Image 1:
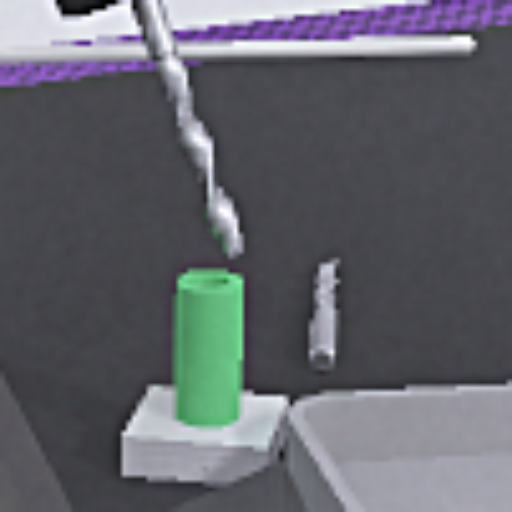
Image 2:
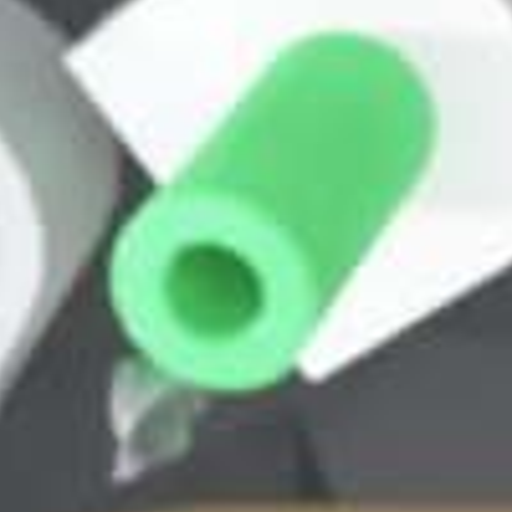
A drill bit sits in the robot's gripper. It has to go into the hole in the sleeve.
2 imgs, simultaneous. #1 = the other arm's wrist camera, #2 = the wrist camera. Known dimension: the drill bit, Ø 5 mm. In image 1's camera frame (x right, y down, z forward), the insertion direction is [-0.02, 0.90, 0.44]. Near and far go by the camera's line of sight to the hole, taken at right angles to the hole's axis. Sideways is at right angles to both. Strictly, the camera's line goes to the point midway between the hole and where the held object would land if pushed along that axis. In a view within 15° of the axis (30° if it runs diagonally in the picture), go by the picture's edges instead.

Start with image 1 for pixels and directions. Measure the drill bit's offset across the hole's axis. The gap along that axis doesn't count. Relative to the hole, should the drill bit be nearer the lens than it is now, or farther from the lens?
Nearer
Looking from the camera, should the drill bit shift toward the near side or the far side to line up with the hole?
Near side
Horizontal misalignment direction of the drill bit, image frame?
right
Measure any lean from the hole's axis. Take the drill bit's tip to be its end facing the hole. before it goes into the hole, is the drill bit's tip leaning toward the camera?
yes
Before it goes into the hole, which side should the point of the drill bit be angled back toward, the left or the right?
It should be angled back toward the left.
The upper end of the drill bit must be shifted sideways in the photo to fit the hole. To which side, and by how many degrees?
Right, 21°
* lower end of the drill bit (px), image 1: (233, 253)
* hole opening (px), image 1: (210, 279)
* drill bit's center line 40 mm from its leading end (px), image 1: (152, 21)
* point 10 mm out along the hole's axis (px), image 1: (211, 221)
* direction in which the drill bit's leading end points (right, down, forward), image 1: [0.34, 0.90, 0.27]
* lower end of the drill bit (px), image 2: (159, 387)
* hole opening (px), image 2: (212, 294)
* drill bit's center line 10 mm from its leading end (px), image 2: (164, 449)
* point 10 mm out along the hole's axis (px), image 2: (150, 376)
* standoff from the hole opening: 4 mm
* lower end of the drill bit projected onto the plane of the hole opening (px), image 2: (185, 352)
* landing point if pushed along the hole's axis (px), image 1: (233, 277)
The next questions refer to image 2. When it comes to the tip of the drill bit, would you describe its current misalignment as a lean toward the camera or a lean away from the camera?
Away
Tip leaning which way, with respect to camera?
Away from the camera.
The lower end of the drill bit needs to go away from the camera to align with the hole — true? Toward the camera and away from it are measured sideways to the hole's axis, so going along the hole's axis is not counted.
no
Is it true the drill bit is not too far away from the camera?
No
